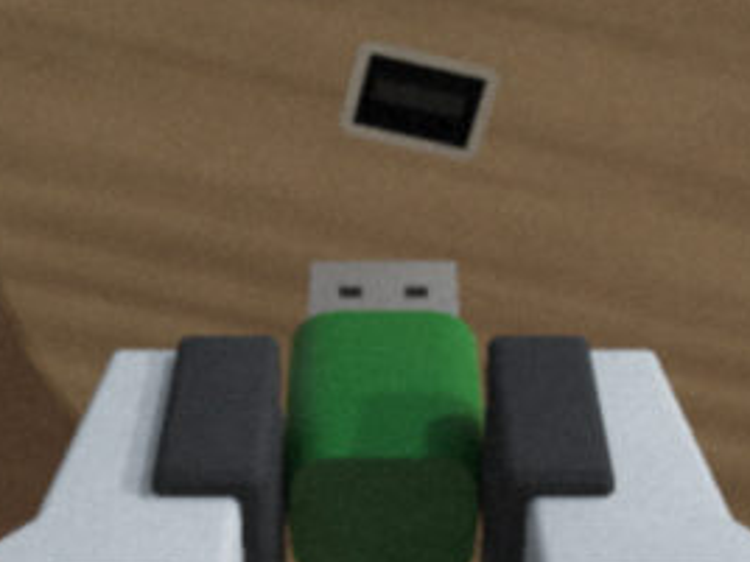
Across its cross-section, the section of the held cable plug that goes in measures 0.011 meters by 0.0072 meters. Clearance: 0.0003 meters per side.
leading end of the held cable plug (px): (383, 300)
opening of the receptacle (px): (419, 101)
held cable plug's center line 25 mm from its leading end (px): (383, 497)
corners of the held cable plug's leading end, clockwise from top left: (311, 260), (455, 260), (453, 339), (313, 339)
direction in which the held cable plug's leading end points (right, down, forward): [0.00, -0.46, 0.89]
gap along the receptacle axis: 37.8 mm
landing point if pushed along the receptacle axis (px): (383, 101)
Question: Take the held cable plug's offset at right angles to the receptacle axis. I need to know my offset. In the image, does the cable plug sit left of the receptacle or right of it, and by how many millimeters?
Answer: Left of it, 3.5 mm
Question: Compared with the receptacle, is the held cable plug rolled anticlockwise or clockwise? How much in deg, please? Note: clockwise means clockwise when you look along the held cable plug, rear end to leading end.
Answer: anticlockwise, 14.2°
